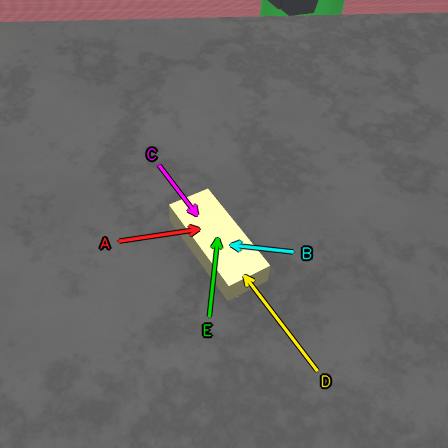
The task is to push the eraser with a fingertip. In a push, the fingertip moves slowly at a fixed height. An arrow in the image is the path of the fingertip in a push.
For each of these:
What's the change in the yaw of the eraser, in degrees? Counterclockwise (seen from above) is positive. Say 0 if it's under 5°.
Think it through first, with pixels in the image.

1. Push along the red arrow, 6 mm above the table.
Center of mass: [217, 241]
Path: [119, 241] to [198, 229]
Looking along the push, its line passes 9 mm left of the center of mass.
Pushing on the left turns it clockwise.
Answer: -18
